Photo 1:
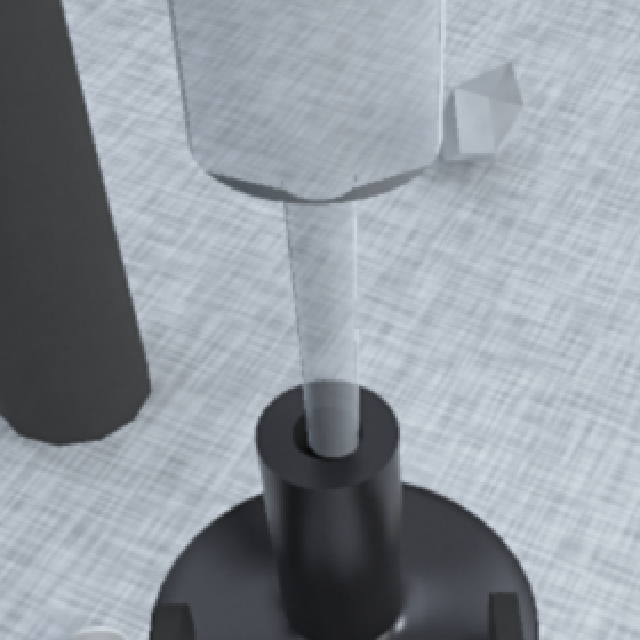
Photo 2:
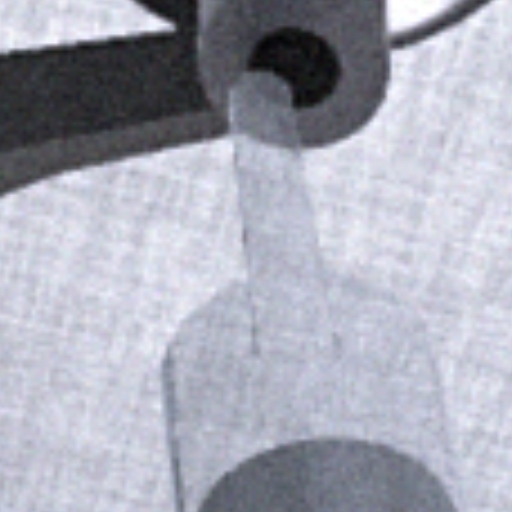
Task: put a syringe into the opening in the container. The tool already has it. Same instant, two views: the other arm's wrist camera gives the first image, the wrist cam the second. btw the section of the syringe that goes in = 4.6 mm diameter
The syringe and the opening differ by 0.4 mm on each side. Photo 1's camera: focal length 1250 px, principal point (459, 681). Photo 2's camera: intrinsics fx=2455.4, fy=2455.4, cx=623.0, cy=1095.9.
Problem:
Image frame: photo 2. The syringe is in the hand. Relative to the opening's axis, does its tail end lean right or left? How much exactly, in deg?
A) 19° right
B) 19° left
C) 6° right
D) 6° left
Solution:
C
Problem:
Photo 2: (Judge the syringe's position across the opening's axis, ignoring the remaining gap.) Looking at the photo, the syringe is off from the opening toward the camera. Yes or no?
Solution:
No
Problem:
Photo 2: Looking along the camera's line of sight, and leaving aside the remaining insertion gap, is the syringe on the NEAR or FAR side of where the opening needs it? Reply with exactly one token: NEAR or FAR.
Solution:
FAR
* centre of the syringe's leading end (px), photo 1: (333, 440)
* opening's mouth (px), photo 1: (327, 433)
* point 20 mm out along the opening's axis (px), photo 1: (307, 220)
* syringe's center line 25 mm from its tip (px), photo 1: (315, 125)
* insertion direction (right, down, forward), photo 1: [-0.03, 0.51, 0.86]
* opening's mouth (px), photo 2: (294, 68)
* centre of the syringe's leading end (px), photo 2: (259, 99)
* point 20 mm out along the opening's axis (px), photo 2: (290, 296)
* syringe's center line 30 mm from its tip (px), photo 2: (313, 455)
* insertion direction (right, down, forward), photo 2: [-0.06, -0.85, 0.53]
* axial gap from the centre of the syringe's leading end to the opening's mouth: 1.6 mm
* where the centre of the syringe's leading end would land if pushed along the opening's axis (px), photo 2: (260, 82)
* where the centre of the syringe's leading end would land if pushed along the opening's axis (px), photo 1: (335, 454)
